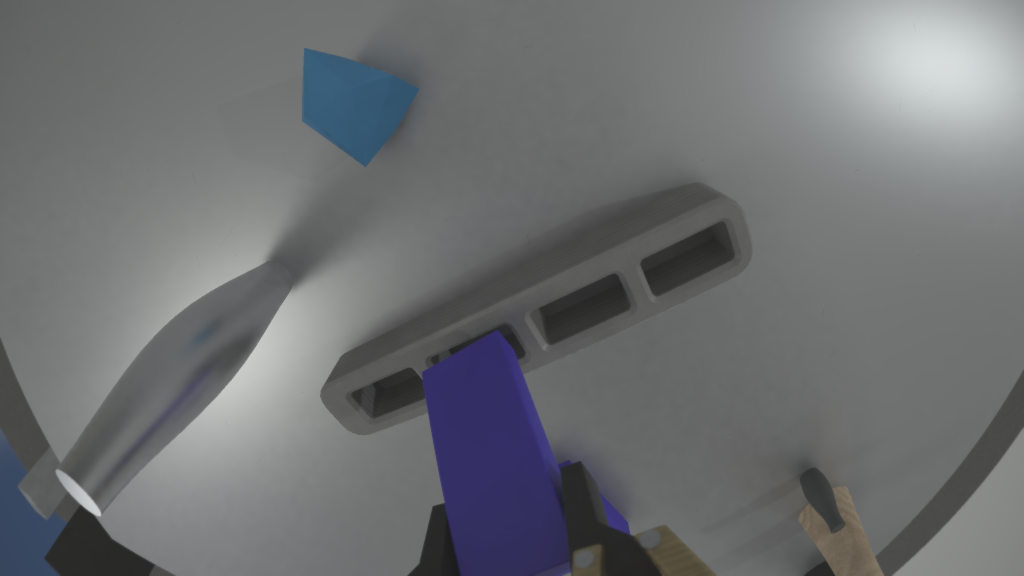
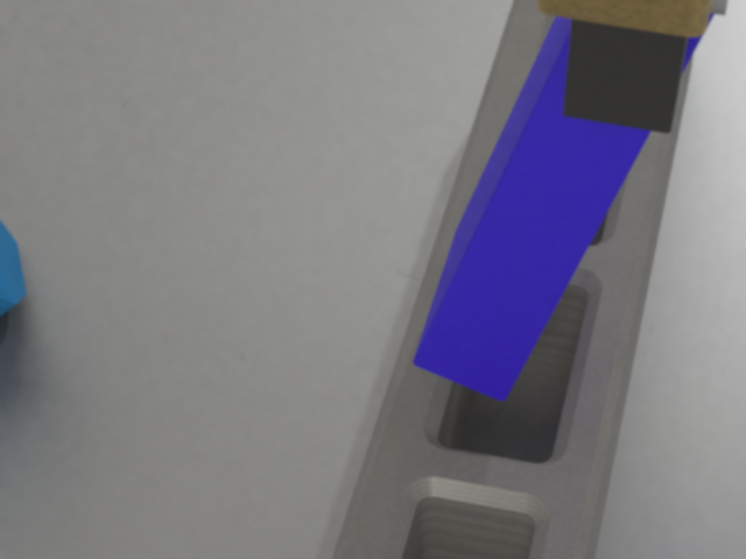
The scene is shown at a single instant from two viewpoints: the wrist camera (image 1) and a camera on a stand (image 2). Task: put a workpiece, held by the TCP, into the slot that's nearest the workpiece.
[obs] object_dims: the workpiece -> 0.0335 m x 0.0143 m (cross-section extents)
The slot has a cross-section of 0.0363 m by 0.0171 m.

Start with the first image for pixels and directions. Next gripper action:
Swing the workpiece's tail end 18° left and 9° toward the camera, pivoting on its tip. Shift the workpiece 0.0035 m right and 0.0046 m away from the camera. Then slide it straight in.

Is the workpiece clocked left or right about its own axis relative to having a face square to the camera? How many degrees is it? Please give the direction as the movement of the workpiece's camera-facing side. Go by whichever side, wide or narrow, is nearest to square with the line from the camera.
left, 21°
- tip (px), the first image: (467, 361)
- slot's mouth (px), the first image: (477, 360)
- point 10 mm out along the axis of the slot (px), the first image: (474, 375)
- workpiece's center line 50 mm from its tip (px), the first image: (499, 478)
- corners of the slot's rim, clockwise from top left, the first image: (427, 361), (506, 325), (527, 358), (450, 390)
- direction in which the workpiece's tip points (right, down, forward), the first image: [-0.26, -0.60, 0.76]
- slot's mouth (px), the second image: (516, 354)
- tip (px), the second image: (479, 311)
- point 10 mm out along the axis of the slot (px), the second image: (517, 310)
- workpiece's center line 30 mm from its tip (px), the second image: (554, 161)
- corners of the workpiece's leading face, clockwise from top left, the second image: (456, 227), (540, 262), (504, 403), (411, 365)
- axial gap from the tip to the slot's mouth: 0.0083 m
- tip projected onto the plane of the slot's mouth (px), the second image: (479, 347)
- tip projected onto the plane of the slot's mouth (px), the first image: (470, 349)

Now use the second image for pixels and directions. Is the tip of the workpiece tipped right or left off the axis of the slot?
left

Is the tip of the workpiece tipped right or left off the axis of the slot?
left
